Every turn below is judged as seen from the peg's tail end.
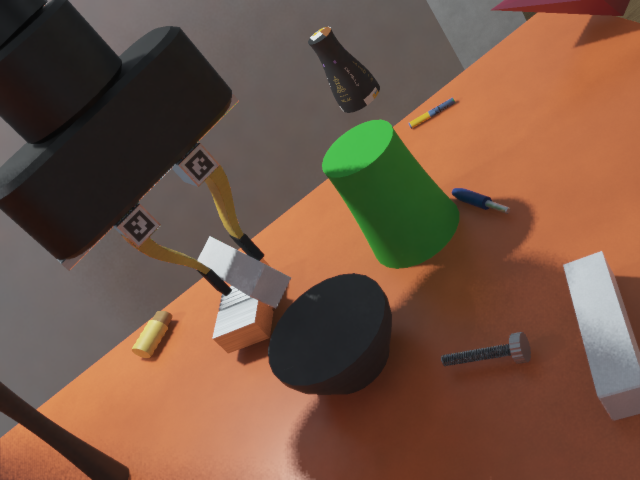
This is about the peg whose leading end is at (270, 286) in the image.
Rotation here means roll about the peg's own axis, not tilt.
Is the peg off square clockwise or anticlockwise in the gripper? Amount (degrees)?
18° clockwise
